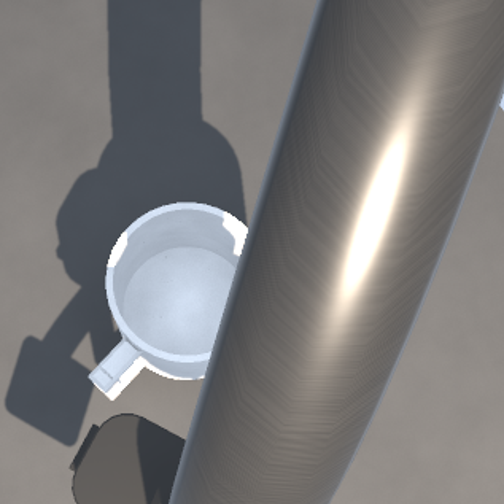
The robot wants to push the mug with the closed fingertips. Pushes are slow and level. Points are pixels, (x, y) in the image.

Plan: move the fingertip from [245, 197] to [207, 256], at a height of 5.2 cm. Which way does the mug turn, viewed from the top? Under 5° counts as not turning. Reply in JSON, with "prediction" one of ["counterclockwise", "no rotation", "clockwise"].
{"prediction": "no rotation"}

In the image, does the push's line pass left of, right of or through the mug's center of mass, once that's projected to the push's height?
Through it

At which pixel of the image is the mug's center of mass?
[179, 307]

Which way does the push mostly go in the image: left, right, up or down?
down
